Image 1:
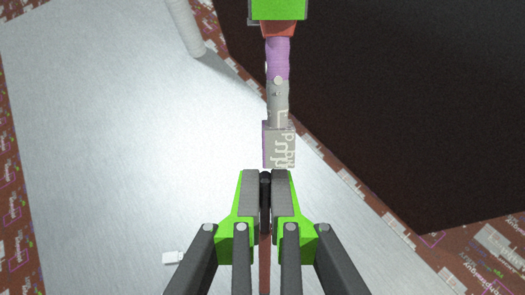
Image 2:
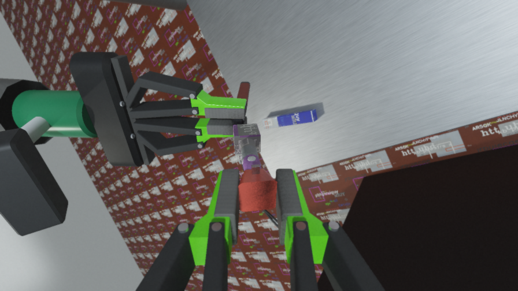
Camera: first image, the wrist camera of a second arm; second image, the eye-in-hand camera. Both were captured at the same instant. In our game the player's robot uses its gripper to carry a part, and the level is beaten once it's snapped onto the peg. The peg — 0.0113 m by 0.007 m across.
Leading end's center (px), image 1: (277, 160)
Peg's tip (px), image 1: (265, 174)
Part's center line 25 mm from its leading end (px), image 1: (277, 120)
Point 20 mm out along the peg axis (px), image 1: (265, 145)
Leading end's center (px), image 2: (245, 132)
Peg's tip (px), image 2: (237, 123)
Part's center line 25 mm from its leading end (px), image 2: (248, 146)
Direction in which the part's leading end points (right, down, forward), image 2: [-0.14, -0.50, 0.86]
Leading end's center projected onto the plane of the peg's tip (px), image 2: (245, 130)
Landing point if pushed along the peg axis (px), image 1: (277, 167)

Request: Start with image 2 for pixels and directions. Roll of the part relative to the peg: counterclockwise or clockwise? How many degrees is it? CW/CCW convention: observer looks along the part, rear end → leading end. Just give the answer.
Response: 0 degrees

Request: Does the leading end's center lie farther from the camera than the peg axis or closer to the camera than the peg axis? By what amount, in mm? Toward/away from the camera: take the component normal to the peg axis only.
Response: 6 mm farther

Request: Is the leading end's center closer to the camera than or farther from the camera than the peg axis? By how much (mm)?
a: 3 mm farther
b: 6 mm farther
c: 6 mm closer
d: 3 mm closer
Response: b

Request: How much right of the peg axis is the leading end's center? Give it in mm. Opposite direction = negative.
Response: 9

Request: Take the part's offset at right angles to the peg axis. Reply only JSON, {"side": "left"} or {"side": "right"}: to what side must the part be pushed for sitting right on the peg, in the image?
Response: {"side": "left"}

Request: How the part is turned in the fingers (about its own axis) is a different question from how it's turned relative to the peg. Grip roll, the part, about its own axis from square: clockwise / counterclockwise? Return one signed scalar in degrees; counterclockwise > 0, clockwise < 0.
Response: 0

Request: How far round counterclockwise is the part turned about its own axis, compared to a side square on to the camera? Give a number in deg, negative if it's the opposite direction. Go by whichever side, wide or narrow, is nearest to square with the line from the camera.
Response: -9

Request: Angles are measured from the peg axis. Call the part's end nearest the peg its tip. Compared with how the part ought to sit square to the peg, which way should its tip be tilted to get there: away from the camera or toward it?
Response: Toward it

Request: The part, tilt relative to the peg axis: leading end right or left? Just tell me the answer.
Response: Left

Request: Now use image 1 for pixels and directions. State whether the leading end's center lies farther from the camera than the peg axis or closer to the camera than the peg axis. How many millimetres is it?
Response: 8 mm farther

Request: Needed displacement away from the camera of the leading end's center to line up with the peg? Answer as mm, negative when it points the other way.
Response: -8
